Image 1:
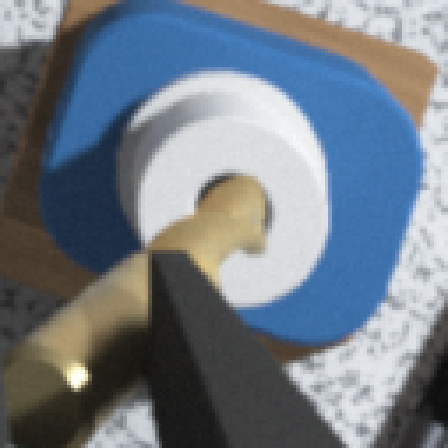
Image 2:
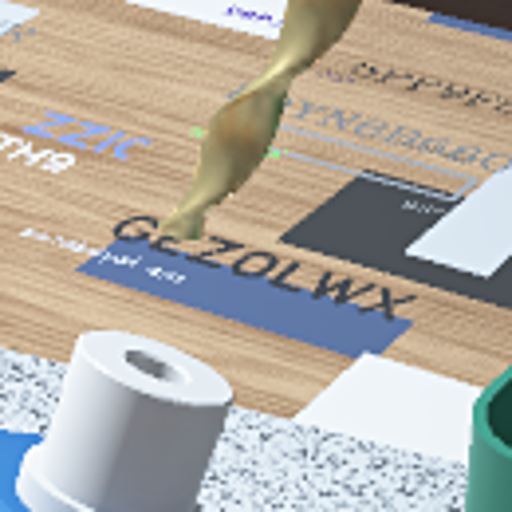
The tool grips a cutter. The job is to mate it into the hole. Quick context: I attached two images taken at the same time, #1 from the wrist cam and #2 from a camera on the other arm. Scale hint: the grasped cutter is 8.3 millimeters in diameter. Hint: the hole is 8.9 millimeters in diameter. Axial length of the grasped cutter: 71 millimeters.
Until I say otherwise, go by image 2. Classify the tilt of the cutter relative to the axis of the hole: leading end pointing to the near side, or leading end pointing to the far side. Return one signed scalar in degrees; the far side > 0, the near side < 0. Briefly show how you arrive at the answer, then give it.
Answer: If it were straight, the cutter would be seen about 76° from end-on
It's seen about 66° from end-on
Its back end leans 76 - 66 = 10° to the near side, so its leading end points to the far side
Answer: 10

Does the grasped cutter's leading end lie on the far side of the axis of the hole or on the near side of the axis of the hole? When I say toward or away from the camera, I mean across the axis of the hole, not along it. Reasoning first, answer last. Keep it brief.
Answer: Image 2: leading end at (179,231), hole at (157,366)
Image 1: leading end at (247,212), hole at (231,212)
Let g be the gap along the axis, d the offset away from image 2's camera, and s the offset to the right in image 2
s ≈ -3.1 mm
In image 2 it looks 17.5 mm out along the axis: 0.95 g + 0.3 d = 17.5
In image 1 it looks 0.4 mm out along the axis: 0.24 g + 0.91 d + 0.34 s = 0.4
Solving: g = 19.5 mm, d = -3.6 mm
Answer: Near side

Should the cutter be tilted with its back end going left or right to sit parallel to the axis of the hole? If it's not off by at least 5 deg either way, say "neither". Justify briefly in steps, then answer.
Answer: Leading end at (179,231)
30 mm back along its center line: (300,39)
If it were straight, that would be at (257,3)
The difference has a component of 52.0 px right
At about 8.18 px/mm, that's 52.0 / 8.18 = 6.4 mm
Its back end leans asin(6.4 / 30) = 12° that way, so its leading end points left
Answer: Left
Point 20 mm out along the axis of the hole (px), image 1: (243,256)
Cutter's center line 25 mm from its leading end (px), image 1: (192,263)
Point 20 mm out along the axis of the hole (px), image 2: (205,229)
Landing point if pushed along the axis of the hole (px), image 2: (133,366)
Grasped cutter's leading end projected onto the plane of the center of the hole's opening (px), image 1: (234,173)

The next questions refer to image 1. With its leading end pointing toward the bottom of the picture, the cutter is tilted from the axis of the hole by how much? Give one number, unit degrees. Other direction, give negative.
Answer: 1
